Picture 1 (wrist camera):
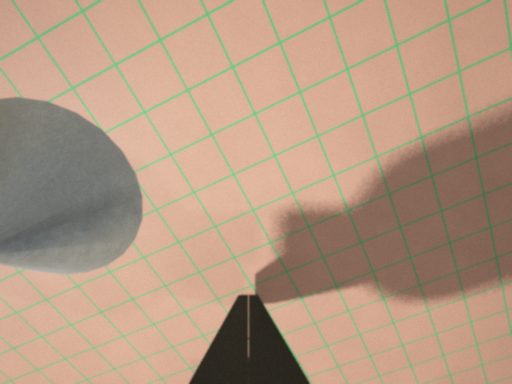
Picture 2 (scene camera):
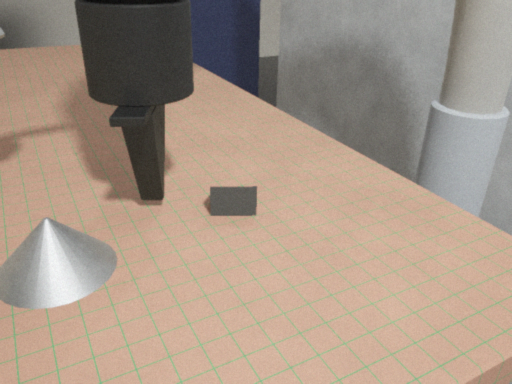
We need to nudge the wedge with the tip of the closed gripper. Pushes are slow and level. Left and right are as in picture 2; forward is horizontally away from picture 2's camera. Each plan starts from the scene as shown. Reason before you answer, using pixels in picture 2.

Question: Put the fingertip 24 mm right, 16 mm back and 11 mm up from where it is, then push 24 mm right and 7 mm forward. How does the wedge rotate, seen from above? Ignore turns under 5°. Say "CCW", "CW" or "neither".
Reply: Center of mass: [233, 197]
Path: [180, 196] to [213, 192]
Looking along the push, its line passes 8 mm right of the center of mass.
Pushing on the right turns it counterclockwise.
Answer: CCW

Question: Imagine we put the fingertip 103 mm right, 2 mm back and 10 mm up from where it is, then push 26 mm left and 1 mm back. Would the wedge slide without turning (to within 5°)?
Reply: Center of mass: [233, 197]
Path: [286, 190] to [252, 190]
Looking along the push, its line passes 8 mm left of the center of mass.
Pushing on the left turns it clockwise.
Answer: No

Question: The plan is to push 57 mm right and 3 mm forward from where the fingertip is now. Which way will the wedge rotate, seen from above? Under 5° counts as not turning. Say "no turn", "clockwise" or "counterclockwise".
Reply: Center of mass: [233, 197]
Path: [153, 198] to [226, 198]
The line of the push goes through the center of mass.
That leaves almost no lever to turn it.
Answer: no turn

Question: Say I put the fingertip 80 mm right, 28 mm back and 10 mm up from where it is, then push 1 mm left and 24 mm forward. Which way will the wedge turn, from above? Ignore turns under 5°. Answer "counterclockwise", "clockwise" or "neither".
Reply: Center of mass: [233, 197]
Path: [256, 207] to [254, 191]
Looking along the push, its line passes 16 mm right of the center of mass.
Pushing on the right turns it counterclockwise.
Answer: counterclockwise
